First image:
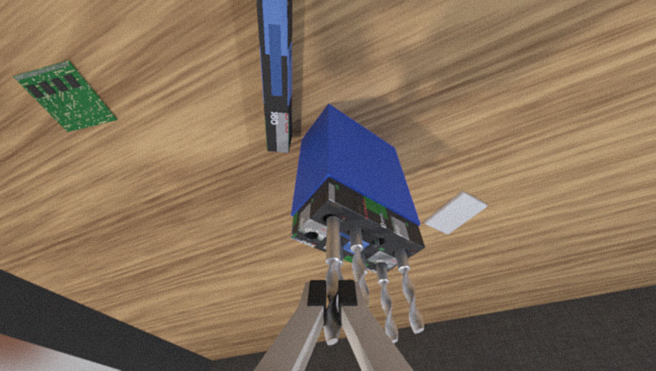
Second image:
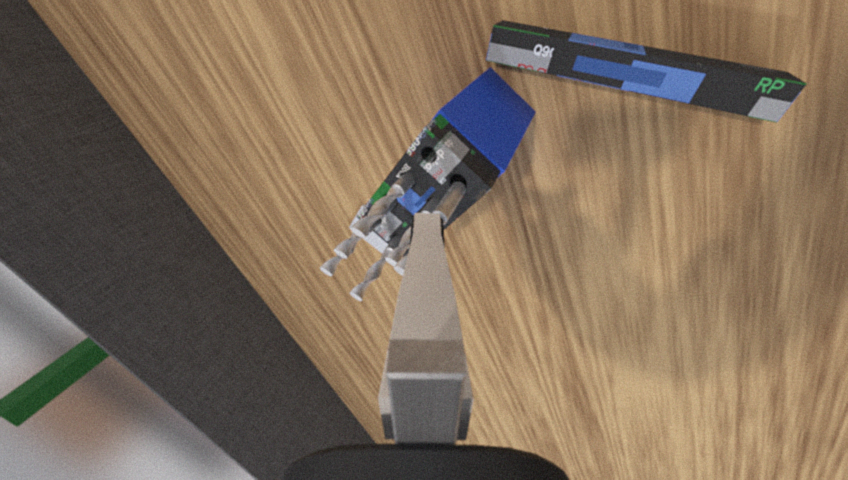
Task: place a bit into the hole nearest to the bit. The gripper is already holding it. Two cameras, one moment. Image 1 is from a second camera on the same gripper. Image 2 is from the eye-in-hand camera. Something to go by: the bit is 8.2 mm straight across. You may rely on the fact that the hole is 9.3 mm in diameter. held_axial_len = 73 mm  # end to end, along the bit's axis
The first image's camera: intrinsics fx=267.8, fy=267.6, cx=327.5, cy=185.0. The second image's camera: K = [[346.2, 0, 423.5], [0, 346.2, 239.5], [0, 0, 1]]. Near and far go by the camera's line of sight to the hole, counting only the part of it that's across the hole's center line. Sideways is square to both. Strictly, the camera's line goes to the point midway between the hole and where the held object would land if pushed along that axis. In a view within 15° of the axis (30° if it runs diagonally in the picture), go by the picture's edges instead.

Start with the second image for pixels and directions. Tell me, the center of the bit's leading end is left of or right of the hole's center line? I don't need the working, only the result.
Right
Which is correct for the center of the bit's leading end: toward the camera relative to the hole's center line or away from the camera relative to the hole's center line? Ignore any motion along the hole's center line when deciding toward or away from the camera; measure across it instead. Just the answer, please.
Away
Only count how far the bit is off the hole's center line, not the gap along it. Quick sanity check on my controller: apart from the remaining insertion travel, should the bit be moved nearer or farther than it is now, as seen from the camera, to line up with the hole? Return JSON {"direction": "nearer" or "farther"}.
{"direction": "nearer"}
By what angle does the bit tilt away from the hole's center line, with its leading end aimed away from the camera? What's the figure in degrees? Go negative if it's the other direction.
1
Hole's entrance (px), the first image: (329, 219)
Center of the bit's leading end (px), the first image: (333, 219)
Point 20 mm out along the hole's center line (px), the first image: (329, 244)
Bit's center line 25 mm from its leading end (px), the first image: (333, 251)
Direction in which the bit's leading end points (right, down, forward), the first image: [0.02, -0.64, 0.76]
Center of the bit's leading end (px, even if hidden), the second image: (459, 187)
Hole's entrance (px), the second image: (457, 182)
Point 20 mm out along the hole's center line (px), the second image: (444, 200)
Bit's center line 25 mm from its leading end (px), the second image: (443, 210)
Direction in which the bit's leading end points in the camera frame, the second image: [0.38, -0.56, 0.74]
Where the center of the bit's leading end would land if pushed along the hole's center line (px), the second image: (459, 186)
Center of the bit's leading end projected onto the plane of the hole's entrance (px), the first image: (333, 218)
